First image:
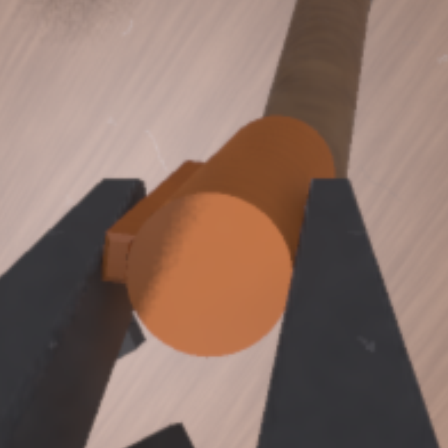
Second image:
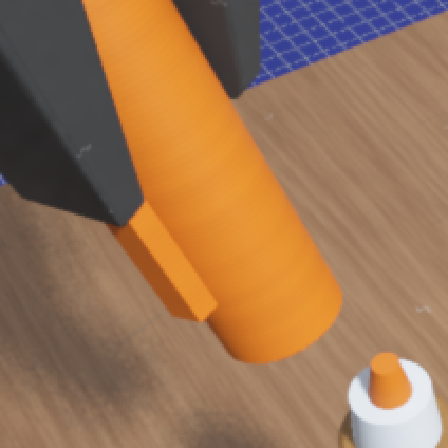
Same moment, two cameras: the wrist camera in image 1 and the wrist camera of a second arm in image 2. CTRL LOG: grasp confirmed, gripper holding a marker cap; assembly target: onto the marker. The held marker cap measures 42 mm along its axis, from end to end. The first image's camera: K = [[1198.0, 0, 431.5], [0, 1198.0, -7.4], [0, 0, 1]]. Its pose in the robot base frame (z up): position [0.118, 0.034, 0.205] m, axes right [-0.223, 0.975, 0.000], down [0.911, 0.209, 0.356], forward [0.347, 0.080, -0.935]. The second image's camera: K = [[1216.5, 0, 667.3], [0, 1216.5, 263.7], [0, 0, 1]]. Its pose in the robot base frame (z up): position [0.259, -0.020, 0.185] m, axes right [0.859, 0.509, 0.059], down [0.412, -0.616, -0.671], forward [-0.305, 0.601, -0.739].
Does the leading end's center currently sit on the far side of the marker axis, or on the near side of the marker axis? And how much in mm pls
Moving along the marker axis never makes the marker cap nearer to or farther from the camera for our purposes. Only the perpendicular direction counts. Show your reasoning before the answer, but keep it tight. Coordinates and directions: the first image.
The first image: leading end at (277, 172), marker at (281, 248)
The second image: leading end at (284, 319), marker at (385, 363)
Let g be the gap along the axis, d the offset away from the first image's camera, and s the offset to the right in the first image
s ≈ -2.4 mm
In the first image it looks -8.2 mm out along the axis: 0.55 g + 0.83 d + 0.01 s = -8.2
In the second image it looks 6.6 mm out along the axis: 0.62 g - 0.58 d + 0.52 s = 6.6
Solving: g = 2.1 mm, d = -11.3 mm
Answer: 11.3 mm to the near side

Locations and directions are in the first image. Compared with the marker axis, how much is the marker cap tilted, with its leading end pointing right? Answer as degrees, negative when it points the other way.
4

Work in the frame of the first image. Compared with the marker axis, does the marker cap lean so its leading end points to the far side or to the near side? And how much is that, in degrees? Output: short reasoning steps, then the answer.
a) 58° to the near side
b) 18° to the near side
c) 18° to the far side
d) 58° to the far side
Leading end at (277, 172)
30 mm back along its center line: (234, 237)
If it were straight, that would be at (237, 337)
The difference has a component of 86.9 px to the near side
At about 9.42 px/mm, that's 86.9 / 9.42 = 9.2 mm
Its tail end leans asin(9.2 / 30) = 18° that way, so its leading end points to the far side
Answer: c
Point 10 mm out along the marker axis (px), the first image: (271, 298)
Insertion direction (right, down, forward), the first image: [0.00, -0.36, 0.93]
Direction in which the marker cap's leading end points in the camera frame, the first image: [0.00, -0.04, 1.00]
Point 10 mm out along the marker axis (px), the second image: (373, 301)
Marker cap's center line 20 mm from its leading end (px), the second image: (189, 172)
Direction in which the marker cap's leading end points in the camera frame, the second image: [0.24, 0.72, 0.65]
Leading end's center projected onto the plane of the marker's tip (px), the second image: (288, 331)
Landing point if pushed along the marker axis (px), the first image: (279, 163)

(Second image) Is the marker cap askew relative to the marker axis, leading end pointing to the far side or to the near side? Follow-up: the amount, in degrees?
12° to the near side

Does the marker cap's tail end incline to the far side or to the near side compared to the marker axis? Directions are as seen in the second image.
Far side

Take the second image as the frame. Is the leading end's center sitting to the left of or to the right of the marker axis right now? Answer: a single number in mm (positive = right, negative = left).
-8.9

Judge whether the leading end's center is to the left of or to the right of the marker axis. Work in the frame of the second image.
Left

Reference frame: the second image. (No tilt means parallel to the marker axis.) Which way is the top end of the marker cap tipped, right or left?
It's tipped left.

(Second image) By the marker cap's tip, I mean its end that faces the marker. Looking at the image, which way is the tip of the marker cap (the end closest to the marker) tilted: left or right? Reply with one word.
right
